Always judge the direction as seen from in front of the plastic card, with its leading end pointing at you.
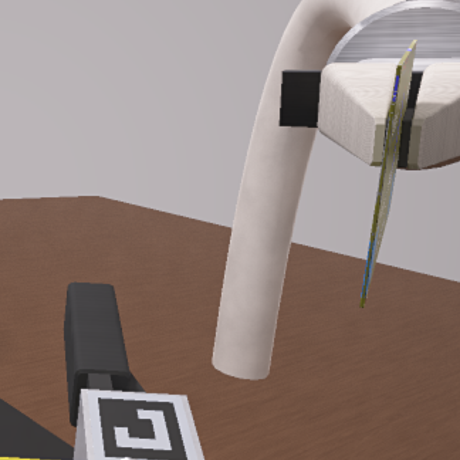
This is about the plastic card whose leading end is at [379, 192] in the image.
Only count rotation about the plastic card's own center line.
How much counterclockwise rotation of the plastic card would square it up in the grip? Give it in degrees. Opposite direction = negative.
3
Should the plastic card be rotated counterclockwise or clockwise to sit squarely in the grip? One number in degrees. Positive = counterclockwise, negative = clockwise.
3
